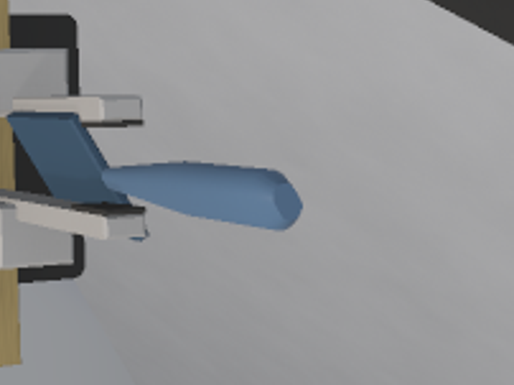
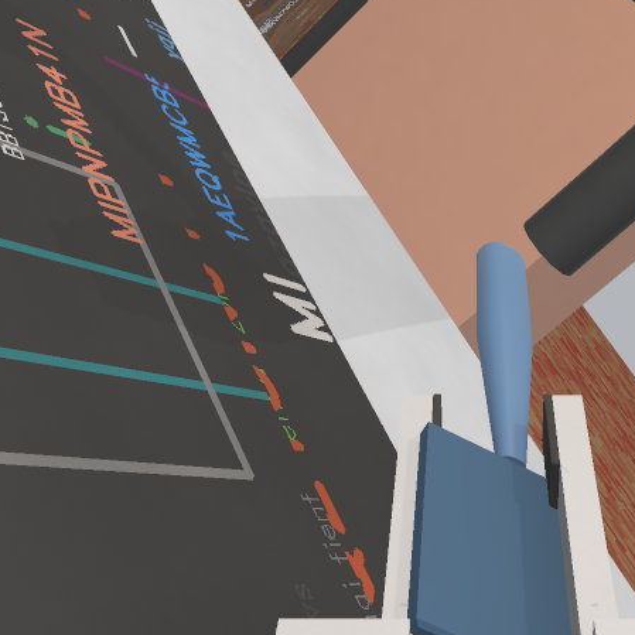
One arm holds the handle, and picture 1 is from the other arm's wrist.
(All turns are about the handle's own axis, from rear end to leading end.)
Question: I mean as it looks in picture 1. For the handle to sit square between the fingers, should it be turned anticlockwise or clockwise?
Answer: clockwise
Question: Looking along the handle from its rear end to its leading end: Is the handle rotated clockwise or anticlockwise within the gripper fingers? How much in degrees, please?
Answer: clockwise, 30 degrees
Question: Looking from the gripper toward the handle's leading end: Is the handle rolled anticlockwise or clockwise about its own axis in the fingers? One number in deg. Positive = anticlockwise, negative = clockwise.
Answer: -30
